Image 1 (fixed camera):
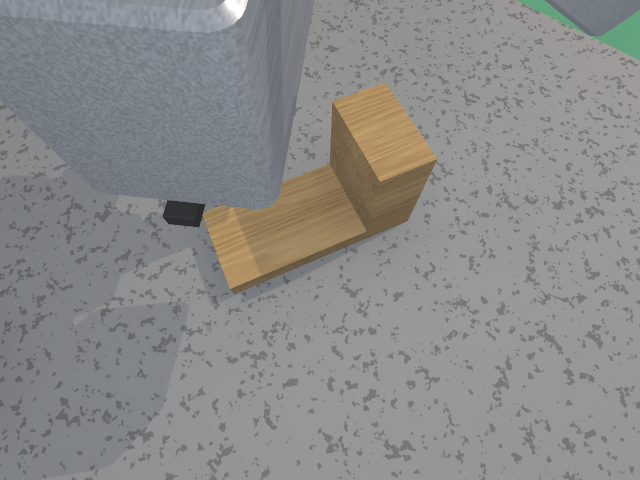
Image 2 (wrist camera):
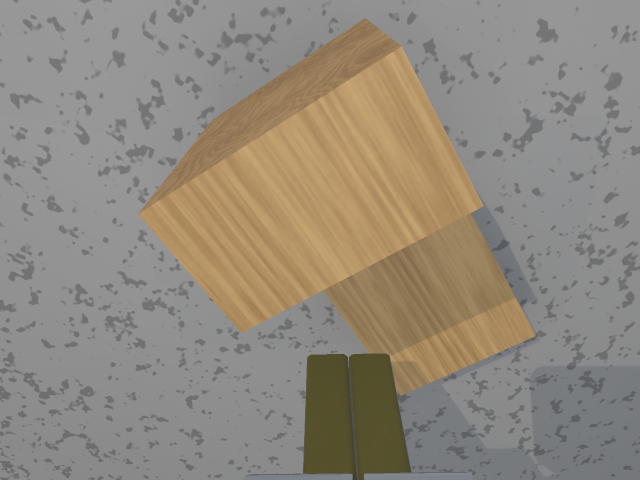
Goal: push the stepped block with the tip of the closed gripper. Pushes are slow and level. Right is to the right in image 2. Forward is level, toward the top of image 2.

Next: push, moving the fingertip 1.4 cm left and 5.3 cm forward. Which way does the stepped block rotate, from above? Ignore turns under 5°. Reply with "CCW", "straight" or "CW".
CW

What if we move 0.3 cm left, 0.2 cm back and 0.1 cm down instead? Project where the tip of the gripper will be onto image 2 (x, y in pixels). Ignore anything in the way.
[337, 375]
